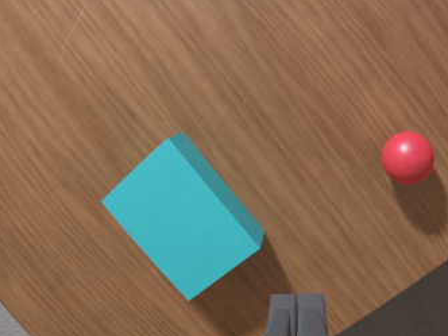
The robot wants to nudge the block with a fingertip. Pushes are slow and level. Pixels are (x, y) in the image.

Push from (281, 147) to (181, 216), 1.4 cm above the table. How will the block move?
It slides along with almost no turn.
